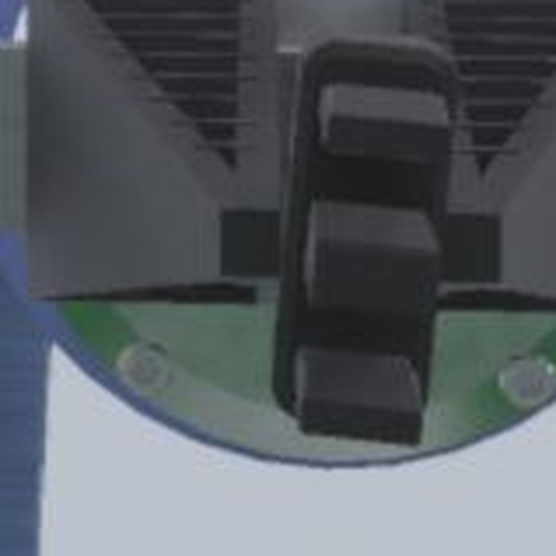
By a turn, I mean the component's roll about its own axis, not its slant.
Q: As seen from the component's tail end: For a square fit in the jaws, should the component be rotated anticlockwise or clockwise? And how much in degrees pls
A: 5° clockwise
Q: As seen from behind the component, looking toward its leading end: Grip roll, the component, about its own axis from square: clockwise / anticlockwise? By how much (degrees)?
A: 5° anticlockwise
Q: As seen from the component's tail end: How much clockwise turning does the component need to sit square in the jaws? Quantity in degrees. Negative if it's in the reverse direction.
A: 5
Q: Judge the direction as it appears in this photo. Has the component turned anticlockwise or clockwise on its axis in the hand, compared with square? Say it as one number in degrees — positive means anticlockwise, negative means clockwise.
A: -5
